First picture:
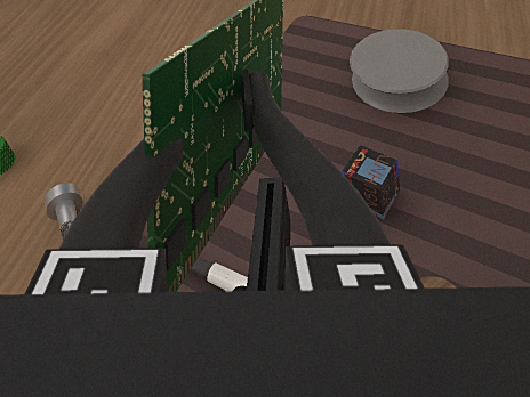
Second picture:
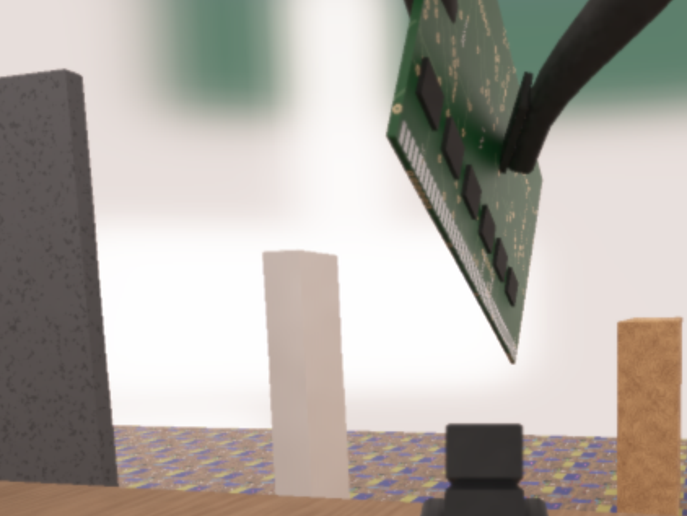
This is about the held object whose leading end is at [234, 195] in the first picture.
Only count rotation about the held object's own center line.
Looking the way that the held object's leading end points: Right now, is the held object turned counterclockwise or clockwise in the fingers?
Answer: Clockwise

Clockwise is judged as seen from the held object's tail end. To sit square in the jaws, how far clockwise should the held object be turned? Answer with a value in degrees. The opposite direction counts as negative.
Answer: -21.4

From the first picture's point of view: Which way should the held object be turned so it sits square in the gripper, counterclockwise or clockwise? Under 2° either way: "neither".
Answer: Counterclockwise
